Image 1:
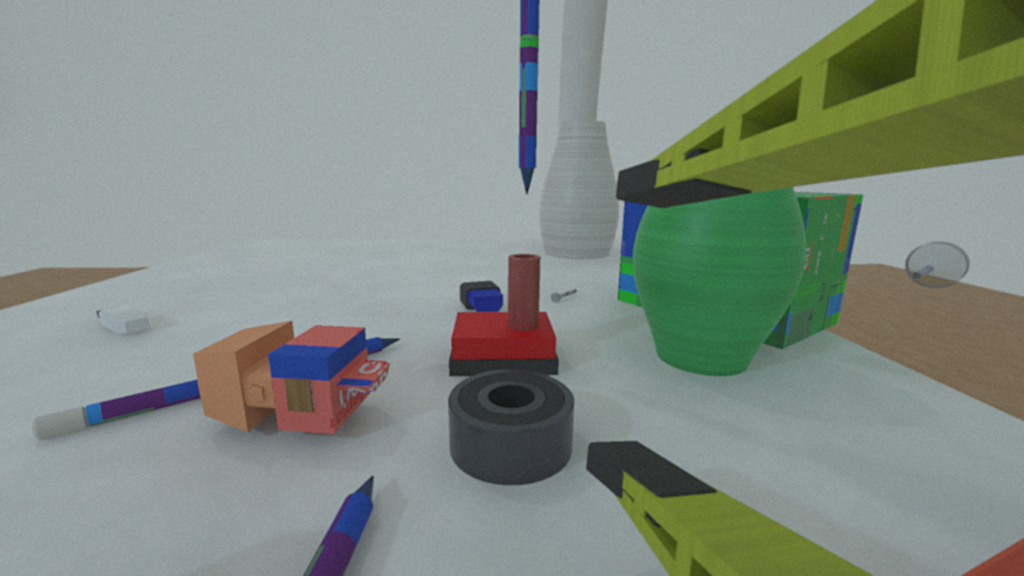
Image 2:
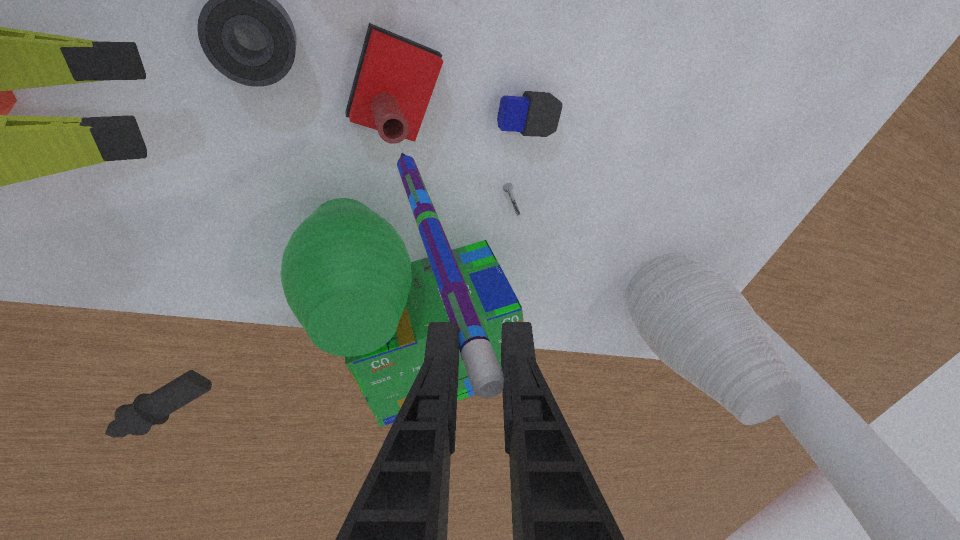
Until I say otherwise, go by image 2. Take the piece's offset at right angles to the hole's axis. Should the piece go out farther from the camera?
No
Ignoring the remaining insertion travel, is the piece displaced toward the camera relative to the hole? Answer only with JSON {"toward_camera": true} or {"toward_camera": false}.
{"toward_camera": false}
